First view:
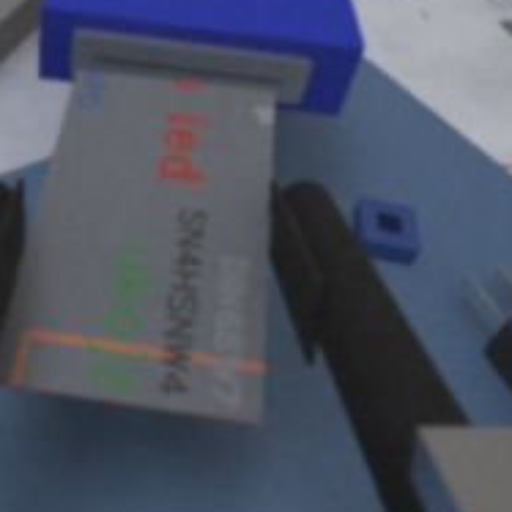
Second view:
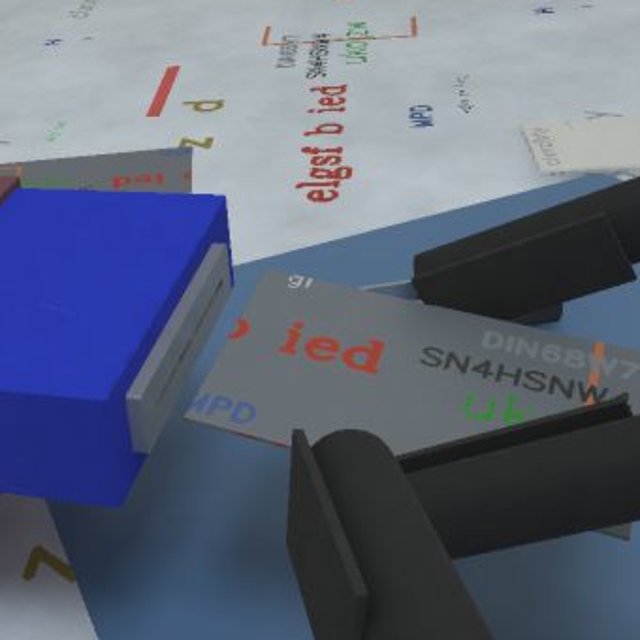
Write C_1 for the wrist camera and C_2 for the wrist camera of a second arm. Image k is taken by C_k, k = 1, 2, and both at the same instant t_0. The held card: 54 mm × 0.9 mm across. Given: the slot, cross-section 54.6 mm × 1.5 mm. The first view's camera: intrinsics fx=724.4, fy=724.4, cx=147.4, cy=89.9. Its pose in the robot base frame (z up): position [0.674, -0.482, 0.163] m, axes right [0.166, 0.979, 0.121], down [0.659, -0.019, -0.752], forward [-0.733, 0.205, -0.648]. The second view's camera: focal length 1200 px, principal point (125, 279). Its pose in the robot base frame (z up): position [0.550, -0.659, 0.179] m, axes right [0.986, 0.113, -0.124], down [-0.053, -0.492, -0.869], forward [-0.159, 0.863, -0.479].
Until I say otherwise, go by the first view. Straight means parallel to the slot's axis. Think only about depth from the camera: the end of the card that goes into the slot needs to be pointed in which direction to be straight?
Away from the camera
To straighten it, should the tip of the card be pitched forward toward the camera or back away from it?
The tip should be pitched back away from the camera.
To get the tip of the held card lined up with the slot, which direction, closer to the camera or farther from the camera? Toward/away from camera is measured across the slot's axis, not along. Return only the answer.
Farther
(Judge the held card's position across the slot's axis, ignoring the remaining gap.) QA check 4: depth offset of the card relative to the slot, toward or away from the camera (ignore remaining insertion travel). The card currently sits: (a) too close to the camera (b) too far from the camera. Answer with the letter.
a
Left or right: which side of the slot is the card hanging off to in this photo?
left
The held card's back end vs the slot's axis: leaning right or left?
Left
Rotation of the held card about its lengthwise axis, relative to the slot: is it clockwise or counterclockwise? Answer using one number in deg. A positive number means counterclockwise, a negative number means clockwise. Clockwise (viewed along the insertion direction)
6
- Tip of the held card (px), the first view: (174, 80)
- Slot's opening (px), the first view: (189, 70)
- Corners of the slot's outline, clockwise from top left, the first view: (97, 56), (281, 80), (279, 84), (97, 61)
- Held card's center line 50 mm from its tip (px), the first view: (148, 241)
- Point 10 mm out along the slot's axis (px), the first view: (189, 93)
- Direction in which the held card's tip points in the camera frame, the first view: [0.15, -0.73, 0.66]
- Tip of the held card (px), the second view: (227, 339)
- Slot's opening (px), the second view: (191, 339)
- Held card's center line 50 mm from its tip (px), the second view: (457, 394)
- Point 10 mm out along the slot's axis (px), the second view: (233, 343)
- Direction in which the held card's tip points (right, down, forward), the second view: [-0.92, -0.21, 0.34]
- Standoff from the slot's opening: 10.2 mm
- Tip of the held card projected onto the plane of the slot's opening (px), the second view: (183, 335)
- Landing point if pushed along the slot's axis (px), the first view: (175, 57)
